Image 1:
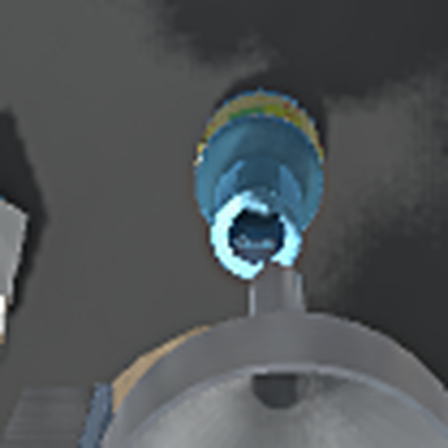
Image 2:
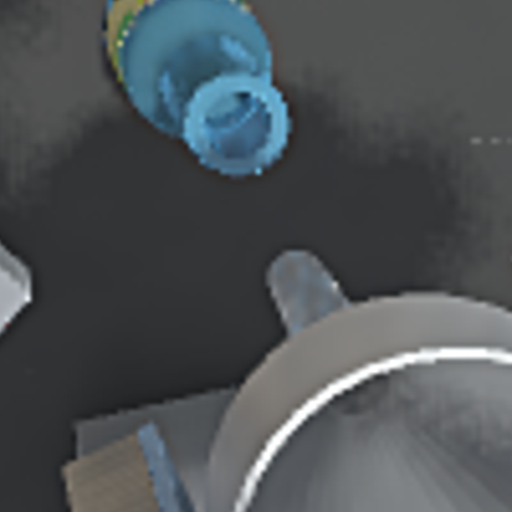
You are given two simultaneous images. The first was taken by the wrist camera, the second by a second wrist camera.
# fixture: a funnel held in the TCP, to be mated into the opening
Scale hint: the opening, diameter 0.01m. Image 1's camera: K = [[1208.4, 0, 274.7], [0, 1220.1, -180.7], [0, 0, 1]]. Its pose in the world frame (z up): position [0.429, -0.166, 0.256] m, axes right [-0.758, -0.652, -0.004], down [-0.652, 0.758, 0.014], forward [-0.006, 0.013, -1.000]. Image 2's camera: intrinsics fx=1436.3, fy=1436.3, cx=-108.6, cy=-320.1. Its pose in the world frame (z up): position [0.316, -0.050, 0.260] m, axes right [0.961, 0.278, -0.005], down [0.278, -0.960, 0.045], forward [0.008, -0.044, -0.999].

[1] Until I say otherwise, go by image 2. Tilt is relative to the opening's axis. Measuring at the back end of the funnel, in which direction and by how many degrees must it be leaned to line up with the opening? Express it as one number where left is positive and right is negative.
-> -2°
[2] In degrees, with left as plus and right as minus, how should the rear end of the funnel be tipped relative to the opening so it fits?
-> -2°
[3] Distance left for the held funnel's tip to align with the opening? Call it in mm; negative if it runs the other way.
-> -0.9
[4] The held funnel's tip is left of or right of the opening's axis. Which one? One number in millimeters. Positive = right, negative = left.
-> -0.9
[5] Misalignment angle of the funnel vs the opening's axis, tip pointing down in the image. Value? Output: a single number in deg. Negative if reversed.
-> 2
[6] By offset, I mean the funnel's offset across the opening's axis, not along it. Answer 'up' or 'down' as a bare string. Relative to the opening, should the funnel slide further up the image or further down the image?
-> up
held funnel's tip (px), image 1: (276, 286)
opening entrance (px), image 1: (256, 235)
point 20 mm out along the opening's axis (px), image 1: (253, 281)
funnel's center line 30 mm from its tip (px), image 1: (281, 401)
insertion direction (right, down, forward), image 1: [0.00, -0.01, 1.00]
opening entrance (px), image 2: (237, 125)
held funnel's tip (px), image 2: (297, 278)
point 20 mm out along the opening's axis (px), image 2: (272, 178)
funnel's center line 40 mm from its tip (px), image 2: (396, 458)
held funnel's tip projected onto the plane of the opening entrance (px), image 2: (230, 168)
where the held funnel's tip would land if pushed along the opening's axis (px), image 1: (276, 203)
